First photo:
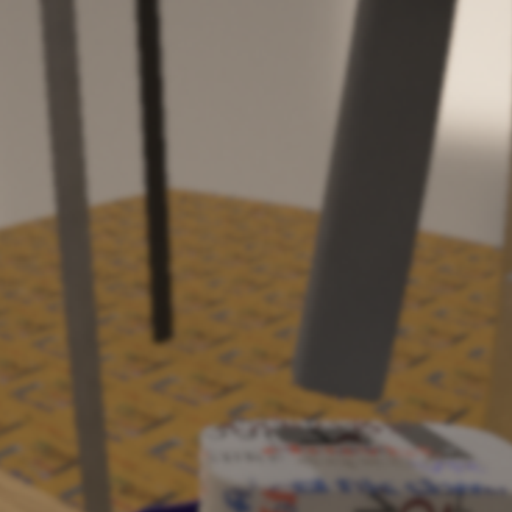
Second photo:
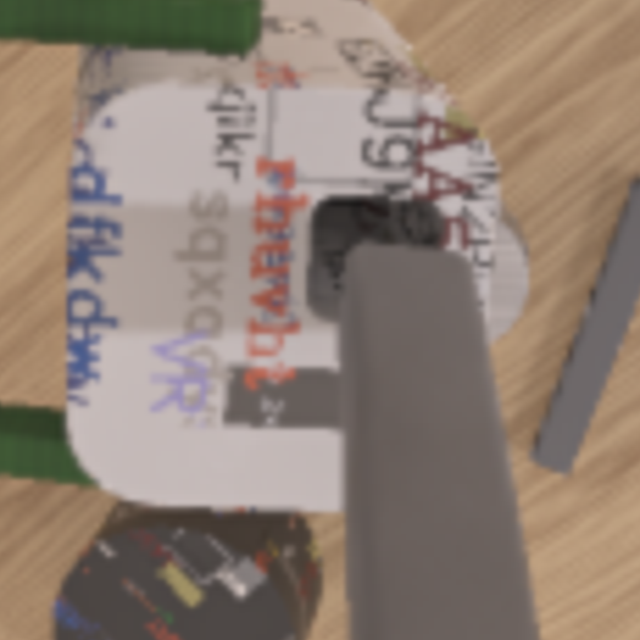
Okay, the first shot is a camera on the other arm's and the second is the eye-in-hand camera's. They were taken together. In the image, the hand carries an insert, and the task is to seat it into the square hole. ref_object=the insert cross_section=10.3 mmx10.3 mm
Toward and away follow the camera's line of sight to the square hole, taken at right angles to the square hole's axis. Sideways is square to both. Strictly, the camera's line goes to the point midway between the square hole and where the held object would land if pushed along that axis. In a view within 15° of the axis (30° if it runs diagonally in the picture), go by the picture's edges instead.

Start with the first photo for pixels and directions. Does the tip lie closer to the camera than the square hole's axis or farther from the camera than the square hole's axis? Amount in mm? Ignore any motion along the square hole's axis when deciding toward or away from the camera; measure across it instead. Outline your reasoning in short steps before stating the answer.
The first photo: tip at (334, 388), square hole at (322, 435)
The second photo: tip at (404, 301), square hole at (374, 260)
Let g be the gap along the axis, d the offset away from the first photo's camera, and s the offset to the right in the first photo
s ≈ 1.2 mm
In the first photo it looks 5.7 mm out along the axis: 0.98 g + 0.19 d = 5.7
In the second photo it looks 0.8 mm across the axis (right is positive): 0.77 d - 0.63 s = 0.8
Solving: g = 5.4 mm, d = 2.0 mm
Answer: Farther, 2.0 mm

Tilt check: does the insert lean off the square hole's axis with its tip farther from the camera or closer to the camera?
Farther

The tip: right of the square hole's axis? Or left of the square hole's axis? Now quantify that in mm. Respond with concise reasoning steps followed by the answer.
Tip at (334, 388), square hole at (322, 435)
Gap along the axis ≈ 5.4 mm
Pushed straight in, it lands at (332, 433)
Its miss has a component of 10.0 px right
Scale that way ≈ 8.26 px/mm
Offset = 10.0 / 8.26 = 1.2 mm
Answer: Right, 1.2 mm

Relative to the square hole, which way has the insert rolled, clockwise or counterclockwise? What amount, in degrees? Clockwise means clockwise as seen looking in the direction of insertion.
Clockwise, 1 degree

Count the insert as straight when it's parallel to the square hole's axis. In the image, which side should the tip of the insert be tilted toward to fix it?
Right
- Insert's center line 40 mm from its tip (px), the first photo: (396, 62)
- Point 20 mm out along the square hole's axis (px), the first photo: (327, 267)
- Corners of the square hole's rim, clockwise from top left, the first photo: (270, 426), (357, 427), (379, 446), (282, 444)
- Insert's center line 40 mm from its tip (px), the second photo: (437, 611)
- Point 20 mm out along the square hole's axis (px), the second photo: (413, 347)
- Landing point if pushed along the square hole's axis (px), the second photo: (394, 279)
